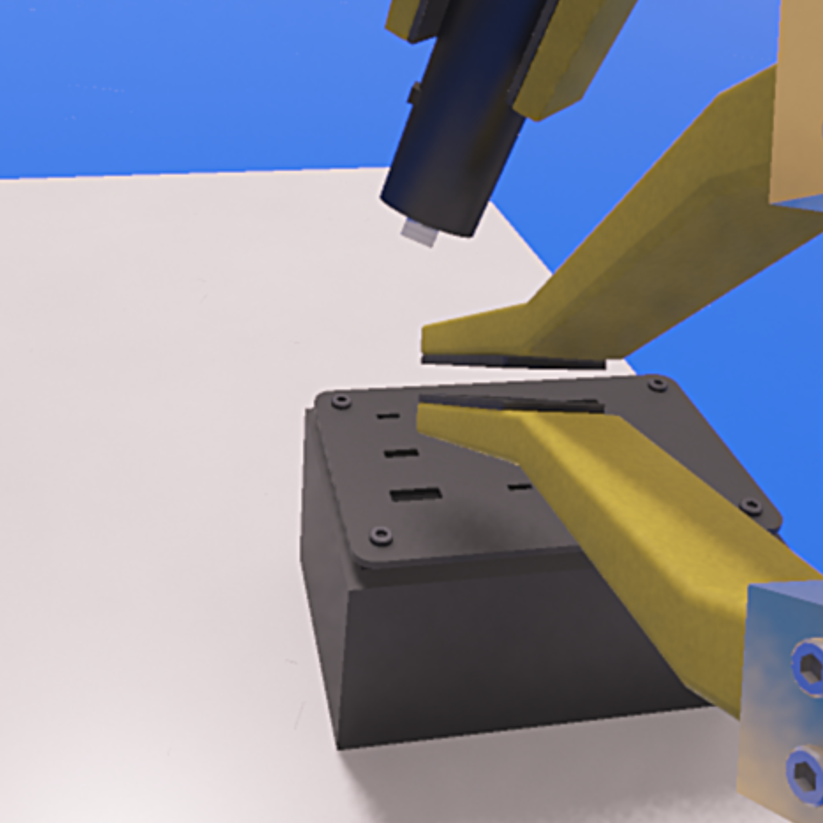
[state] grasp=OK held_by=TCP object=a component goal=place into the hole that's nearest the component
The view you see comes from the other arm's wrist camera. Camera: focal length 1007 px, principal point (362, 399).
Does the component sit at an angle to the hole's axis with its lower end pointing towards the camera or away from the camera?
Away
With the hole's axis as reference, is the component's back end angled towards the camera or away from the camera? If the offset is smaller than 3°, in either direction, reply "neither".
Towards
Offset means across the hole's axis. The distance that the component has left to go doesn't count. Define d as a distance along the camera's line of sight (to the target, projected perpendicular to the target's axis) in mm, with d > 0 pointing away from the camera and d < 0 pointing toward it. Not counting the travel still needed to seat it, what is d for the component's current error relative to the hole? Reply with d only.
3.5
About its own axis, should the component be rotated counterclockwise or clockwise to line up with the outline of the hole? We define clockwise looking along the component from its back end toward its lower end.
Counterclockwise
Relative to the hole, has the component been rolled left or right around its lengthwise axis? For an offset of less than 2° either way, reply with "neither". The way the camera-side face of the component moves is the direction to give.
Left
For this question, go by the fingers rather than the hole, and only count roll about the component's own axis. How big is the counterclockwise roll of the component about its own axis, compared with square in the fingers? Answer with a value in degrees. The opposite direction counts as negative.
20
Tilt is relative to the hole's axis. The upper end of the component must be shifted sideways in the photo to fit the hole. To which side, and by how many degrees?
Left, 14°
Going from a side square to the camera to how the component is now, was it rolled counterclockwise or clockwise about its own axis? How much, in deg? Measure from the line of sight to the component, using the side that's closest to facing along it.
2° clockwise
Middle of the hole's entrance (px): (401, 453)
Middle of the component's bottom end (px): (416, 239)
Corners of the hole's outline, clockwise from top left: (382, 450), (417, 448), (420, 456), (385, 458)
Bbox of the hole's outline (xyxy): [382, 448, 420, 458]
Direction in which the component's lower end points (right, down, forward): [-0.29, 0.69, 0.66]
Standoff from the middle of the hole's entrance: 43.8 mm
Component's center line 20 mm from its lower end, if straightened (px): (428, 127)
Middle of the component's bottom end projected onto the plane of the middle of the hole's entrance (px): (396, 442)
